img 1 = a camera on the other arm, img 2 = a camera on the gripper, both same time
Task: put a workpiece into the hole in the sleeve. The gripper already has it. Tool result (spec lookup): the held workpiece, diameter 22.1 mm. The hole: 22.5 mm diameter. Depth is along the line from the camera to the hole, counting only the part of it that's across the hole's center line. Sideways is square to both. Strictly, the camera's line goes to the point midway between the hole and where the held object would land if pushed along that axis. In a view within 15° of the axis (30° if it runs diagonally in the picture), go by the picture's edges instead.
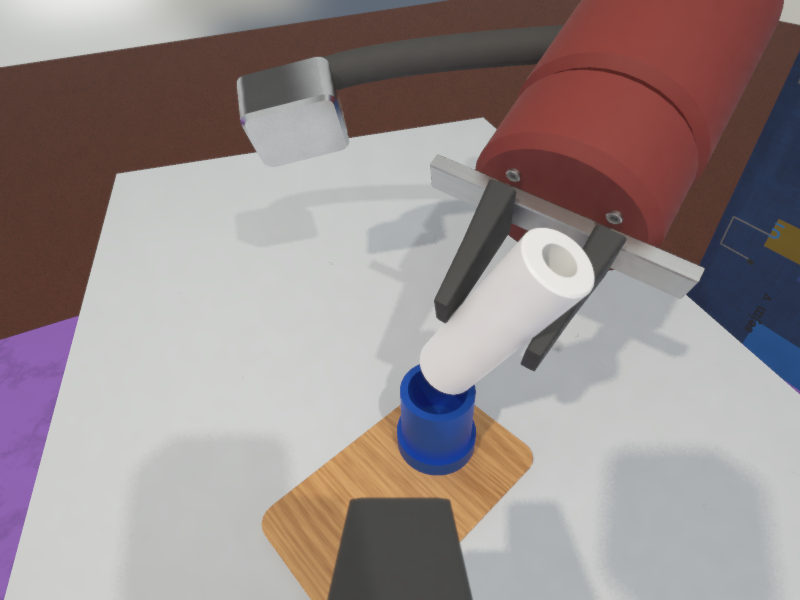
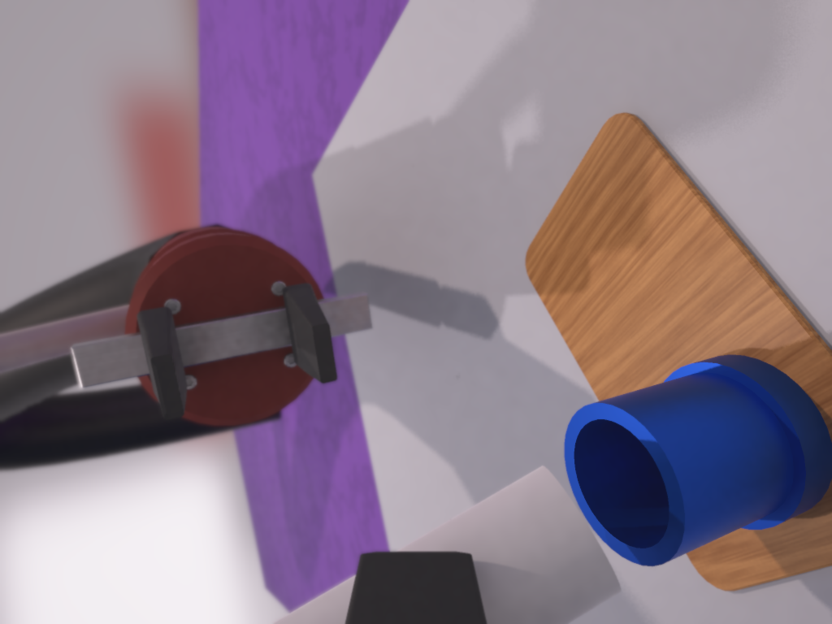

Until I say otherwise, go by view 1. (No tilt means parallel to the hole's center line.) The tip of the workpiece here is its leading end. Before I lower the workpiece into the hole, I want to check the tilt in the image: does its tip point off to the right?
No
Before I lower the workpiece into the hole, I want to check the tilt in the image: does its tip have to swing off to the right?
Yes
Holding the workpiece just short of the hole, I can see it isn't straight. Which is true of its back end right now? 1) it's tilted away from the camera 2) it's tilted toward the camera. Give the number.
2
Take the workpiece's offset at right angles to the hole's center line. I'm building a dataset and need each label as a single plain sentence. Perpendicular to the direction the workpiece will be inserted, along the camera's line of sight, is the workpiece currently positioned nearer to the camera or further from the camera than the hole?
It is positioned further from the camera.
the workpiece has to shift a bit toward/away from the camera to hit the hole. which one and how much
toward, 2.7 mm
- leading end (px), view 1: x=447, y=365
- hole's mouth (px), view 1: x=437, y=389
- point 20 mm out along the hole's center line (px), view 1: x=439, y=353
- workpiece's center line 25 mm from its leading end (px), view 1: x=481, y=334
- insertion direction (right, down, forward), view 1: [0.03, 0.75, 0.66]
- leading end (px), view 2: x=578, y=526
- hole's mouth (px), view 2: x=616, y=482
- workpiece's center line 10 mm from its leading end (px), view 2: x=526, y=557
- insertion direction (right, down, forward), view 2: [0.90, -0.16, 0.40]
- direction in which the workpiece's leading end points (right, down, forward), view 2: [0.87, -0.49, 0.06]
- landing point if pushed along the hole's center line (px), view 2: x=627, y=506
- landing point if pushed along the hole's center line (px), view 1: x=446, y=384
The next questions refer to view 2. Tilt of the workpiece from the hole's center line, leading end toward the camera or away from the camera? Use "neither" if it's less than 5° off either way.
toward
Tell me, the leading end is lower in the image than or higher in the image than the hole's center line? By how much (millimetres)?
lower, 4.3 mm
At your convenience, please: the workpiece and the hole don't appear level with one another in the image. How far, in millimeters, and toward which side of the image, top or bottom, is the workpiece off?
Toward the bottom, 4.3 mm
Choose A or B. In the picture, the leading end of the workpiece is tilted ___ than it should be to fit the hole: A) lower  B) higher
B
